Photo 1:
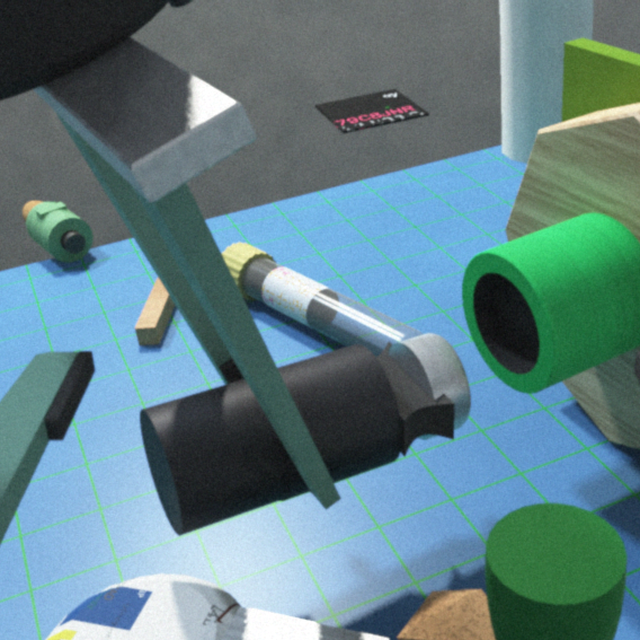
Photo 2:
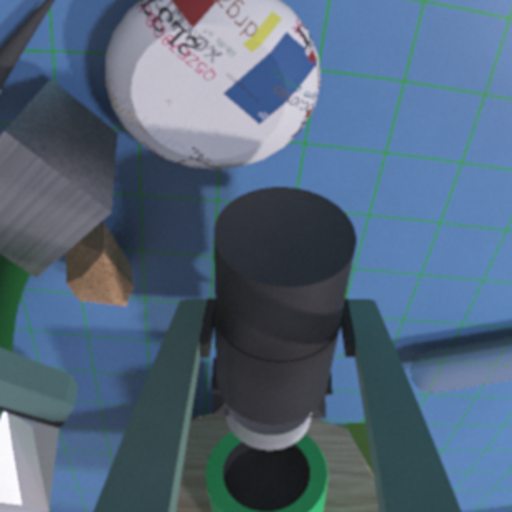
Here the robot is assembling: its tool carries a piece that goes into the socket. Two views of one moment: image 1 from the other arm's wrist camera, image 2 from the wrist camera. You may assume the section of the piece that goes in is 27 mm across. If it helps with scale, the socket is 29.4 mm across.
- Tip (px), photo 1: (445, 380)
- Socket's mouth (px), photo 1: (504, 323)
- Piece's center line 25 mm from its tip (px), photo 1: (363, 406)
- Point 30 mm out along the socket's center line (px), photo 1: (412, 361)
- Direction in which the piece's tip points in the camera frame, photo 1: [0.89, -0.26, 0.38]
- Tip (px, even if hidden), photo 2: (268, 413)
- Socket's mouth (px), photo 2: (266, 472)
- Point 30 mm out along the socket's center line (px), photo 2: (265, 425)
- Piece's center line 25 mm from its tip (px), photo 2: (272, 370)
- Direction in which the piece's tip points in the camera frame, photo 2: [-0.06, 0.66, 0.75]
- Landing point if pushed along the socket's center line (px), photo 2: (269, 444)
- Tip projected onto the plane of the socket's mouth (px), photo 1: (503, 355)
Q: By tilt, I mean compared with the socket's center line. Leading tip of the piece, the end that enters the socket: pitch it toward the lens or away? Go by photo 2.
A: Toward the lens
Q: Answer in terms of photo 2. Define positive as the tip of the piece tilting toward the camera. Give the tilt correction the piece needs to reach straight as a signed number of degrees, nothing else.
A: 3
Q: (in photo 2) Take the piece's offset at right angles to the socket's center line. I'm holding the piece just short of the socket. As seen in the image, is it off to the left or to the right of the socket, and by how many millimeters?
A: To the right, 1.1 mm
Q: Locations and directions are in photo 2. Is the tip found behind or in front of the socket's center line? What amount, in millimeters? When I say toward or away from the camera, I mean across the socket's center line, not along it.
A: 10.8 mm behind
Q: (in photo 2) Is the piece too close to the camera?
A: No.
